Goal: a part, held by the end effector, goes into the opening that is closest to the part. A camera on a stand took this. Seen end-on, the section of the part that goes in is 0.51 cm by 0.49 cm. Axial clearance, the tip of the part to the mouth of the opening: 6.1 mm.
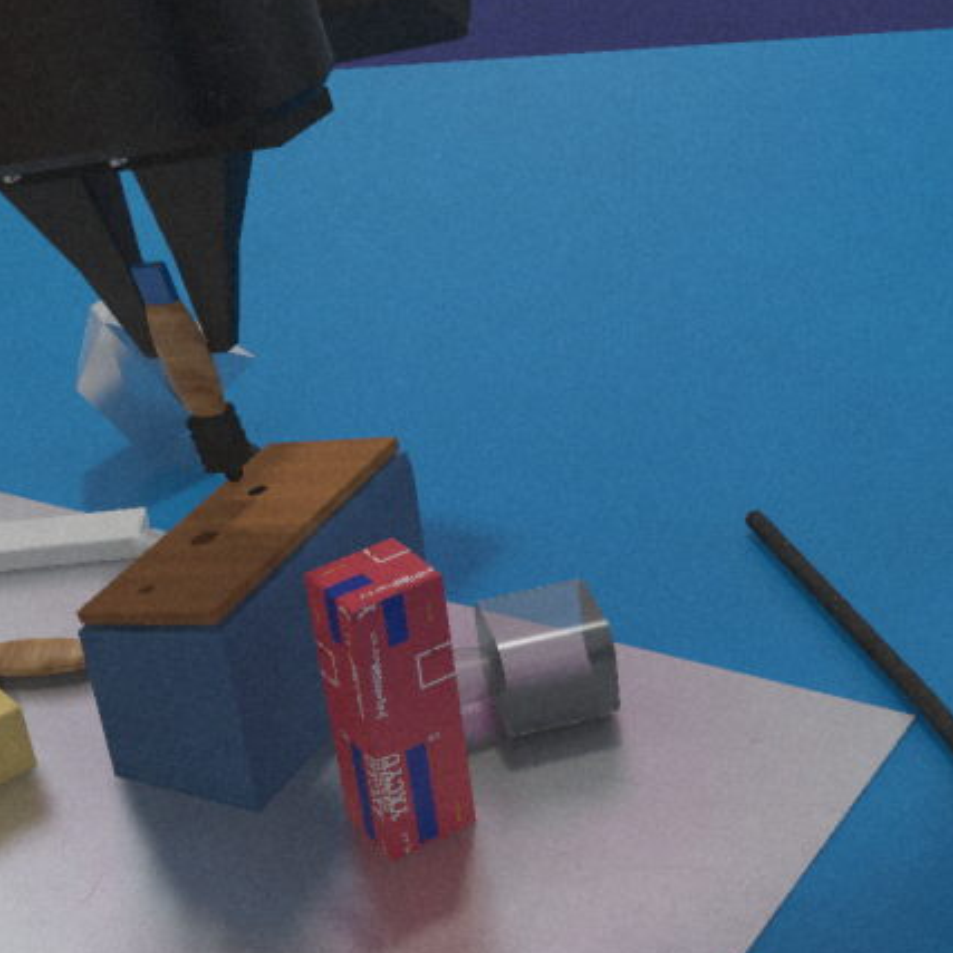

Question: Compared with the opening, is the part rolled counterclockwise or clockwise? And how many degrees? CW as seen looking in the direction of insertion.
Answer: Hard to tell from this view: probably between 44° clockwise and 9° counterclockwise. A closer look or another angle would help.
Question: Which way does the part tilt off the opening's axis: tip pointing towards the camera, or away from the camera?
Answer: Away
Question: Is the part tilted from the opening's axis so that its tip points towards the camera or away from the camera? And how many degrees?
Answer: Away, 6°
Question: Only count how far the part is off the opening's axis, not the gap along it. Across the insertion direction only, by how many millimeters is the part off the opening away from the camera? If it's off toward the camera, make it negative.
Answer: -3 mm
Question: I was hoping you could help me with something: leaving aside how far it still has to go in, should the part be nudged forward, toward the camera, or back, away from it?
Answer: back
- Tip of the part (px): [236, 478]
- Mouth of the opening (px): [257, 490]
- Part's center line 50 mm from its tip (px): [166, 311]
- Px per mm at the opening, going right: 3.8
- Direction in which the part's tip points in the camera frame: [0.31, 0.79, 0.54]
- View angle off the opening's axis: 69°
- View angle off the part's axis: 64°
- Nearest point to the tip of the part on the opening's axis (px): [249, 470]
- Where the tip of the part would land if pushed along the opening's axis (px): [243, 499]
